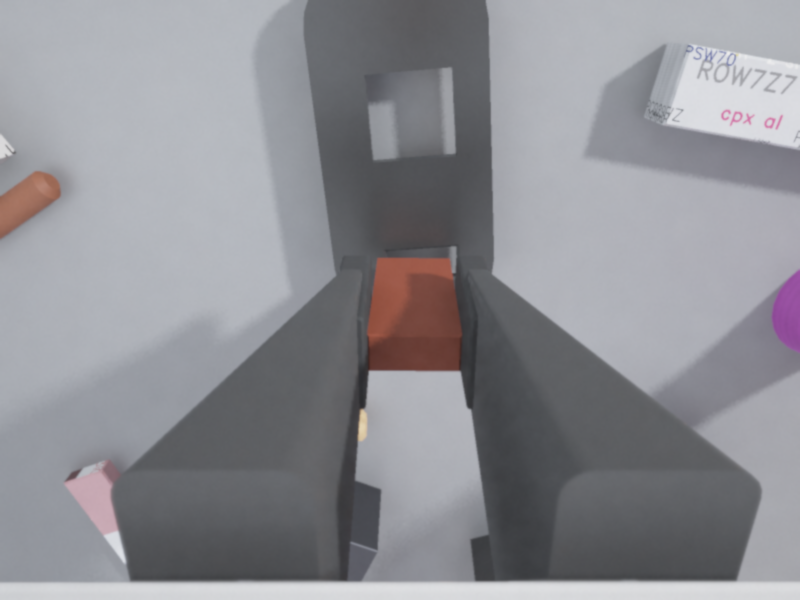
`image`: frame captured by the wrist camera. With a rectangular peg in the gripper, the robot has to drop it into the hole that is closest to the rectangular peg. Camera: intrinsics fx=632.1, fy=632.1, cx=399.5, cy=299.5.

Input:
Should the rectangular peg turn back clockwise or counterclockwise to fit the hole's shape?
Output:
counterclockwise
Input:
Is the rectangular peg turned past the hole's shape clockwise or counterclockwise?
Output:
clockwise
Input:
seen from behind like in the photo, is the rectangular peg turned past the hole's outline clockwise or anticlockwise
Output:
clockwise
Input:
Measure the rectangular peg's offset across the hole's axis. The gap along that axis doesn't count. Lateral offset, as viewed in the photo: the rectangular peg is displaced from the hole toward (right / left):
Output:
Left
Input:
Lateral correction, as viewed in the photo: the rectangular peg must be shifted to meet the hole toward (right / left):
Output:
Right
